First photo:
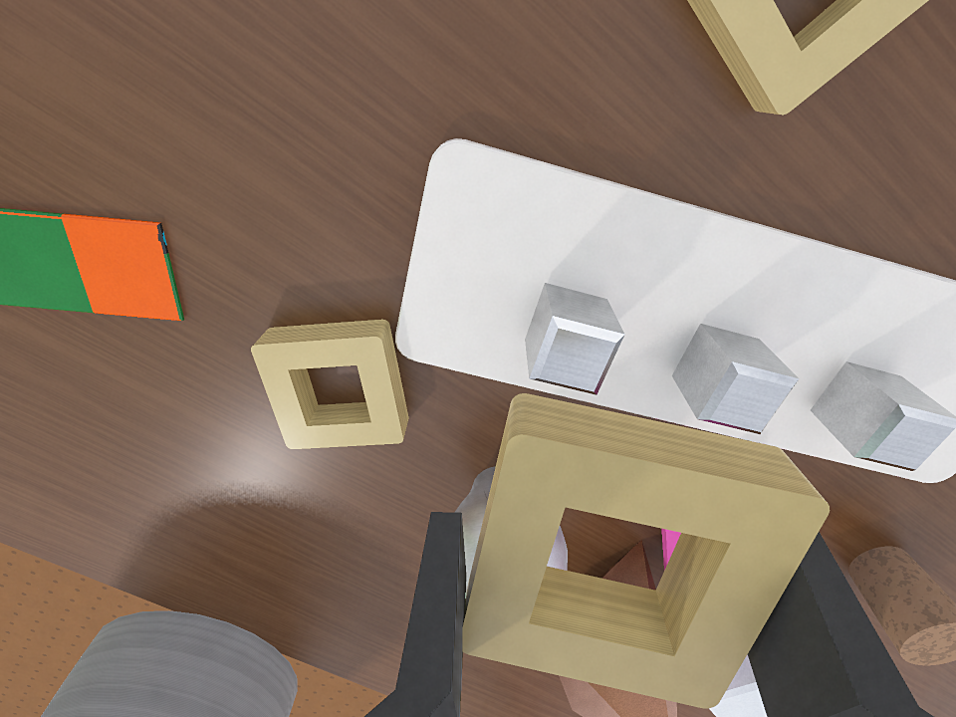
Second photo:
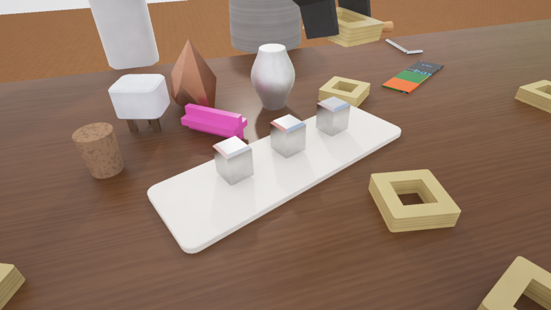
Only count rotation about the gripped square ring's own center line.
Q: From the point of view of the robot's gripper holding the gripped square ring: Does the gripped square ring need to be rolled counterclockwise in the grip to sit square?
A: Yes
